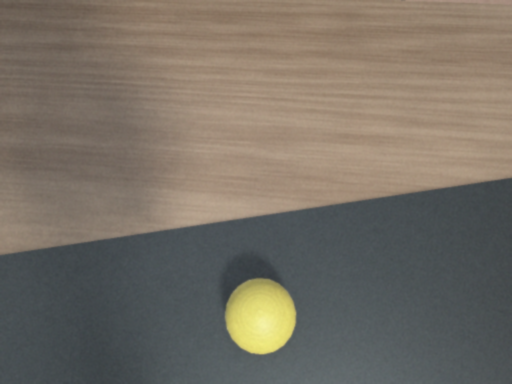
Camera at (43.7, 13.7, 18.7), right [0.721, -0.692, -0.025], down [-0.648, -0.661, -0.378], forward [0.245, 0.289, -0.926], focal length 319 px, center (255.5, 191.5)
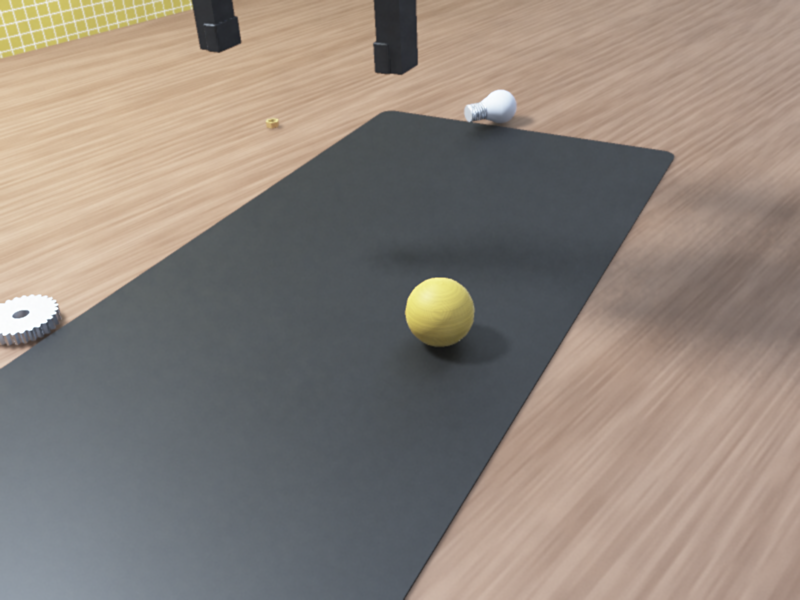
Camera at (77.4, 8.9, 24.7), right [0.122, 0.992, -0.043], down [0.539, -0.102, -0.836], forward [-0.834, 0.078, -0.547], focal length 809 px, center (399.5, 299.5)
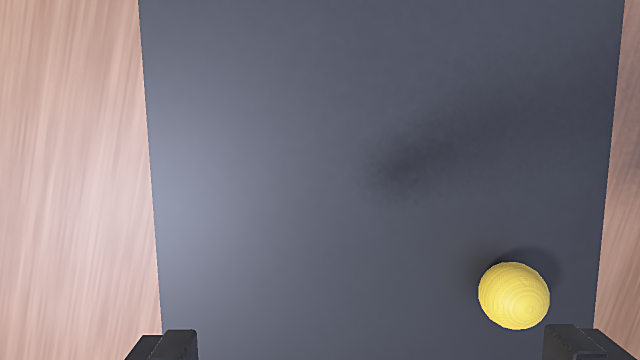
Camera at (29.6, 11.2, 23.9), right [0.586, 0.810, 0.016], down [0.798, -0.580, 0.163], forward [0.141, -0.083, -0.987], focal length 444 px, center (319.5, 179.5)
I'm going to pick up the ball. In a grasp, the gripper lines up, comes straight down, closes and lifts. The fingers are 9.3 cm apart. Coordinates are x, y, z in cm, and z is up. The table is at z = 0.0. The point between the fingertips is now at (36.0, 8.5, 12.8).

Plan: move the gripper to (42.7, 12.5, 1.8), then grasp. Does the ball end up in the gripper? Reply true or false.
true

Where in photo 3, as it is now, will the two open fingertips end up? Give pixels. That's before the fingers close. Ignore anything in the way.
(390, 297) and (565, 294)

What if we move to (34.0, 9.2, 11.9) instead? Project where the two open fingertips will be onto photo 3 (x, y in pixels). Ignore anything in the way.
(182, 279) and (510, 275)

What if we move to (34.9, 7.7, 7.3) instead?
(200, 273) and (438, 270)

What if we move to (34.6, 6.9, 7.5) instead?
(177, 282) and (418, 279)
